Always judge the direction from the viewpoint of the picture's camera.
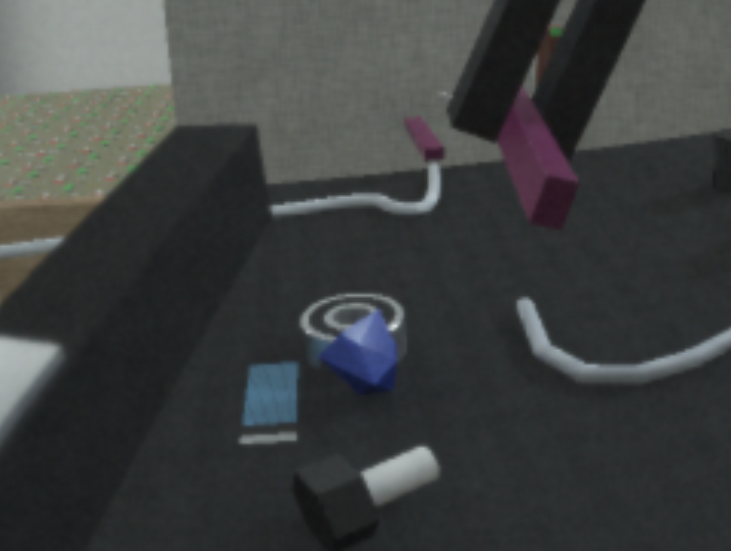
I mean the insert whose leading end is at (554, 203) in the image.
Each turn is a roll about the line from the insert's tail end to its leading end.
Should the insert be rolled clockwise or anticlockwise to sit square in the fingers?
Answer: Clockwise
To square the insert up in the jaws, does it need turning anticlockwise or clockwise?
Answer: Clockwise
